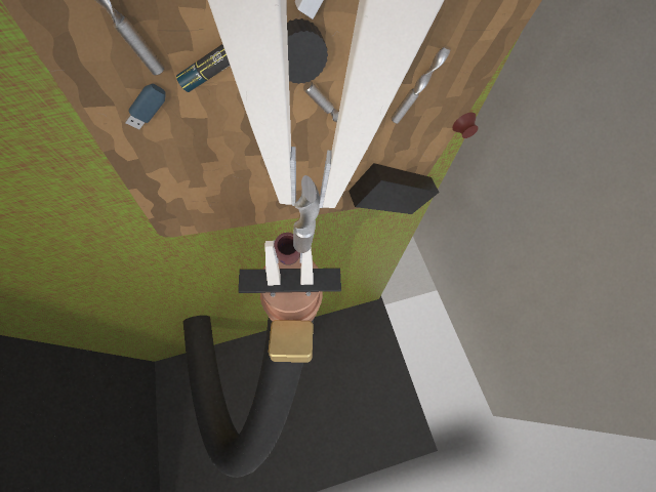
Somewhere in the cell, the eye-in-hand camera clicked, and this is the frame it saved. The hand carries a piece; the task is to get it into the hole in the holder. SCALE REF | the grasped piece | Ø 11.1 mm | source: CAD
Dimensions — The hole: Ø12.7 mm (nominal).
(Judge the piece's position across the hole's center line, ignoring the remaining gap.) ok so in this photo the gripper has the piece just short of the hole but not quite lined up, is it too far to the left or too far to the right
too far to the right
